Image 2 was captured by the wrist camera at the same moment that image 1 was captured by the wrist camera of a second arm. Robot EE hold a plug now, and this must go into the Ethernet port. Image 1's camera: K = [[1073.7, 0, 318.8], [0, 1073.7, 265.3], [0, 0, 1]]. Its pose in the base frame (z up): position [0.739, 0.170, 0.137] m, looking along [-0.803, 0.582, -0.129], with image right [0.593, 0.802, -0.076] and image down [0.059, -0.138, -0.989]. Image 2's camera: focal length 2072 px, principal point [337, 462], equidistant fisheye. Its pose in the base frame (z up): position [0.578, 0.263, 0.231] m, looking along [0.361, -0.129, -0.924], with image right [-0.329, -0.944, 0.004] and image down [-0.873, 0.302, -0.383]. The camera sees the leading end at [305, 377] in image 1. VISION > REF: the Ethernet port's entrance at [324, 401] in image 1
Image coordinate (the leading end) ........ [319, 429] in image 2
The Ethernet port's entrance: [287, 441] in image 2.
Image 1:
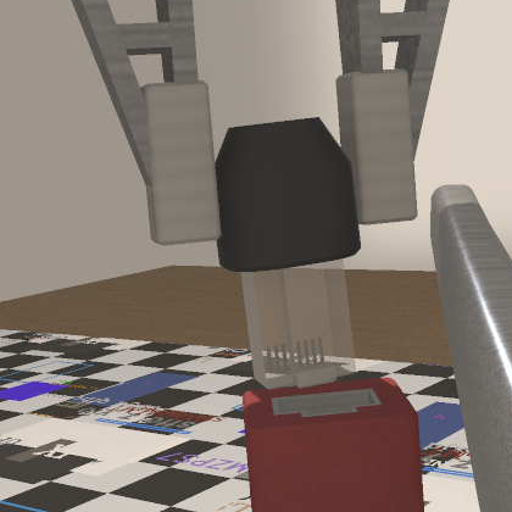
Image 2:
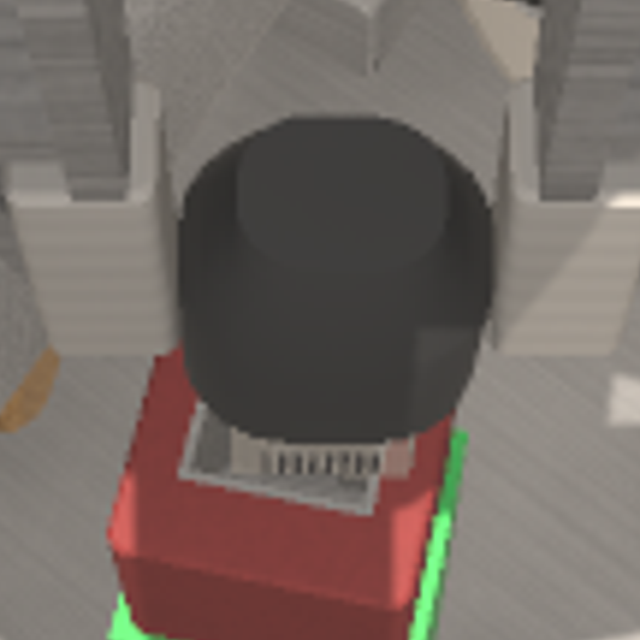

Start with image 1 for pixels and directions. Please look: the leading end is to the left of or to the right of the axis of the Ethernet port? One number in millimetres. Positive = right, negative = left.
-2

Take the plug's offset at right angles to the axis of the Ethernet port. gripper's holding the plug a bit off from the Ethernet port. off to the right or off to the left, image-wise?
to the left

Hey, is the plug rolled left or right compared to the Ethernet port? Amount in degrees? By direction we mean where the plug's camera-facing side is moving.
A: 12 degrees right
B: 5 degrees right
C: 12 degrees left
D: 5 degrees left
A

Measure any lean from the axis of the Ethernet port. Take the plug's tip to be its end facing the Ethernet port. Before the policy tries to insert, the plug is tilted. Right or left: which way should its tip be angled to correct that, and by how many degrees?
Left, 2 degrees

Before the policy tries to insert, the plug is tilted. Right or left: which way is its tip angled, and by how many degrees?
Right, 2 degrees
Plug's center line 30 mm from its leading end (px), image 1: [275, 140]
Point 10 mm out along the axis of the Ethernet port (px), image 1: [318, 324]
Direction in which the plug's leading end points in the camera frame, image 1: [0.12, 0.98, 0.13]
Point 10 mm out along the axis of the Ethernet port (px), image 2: [284, 379]
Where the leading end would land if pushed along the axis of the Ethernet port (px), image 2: [320, 449]
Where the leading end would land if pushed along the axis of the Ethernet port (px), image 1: [307, 402]
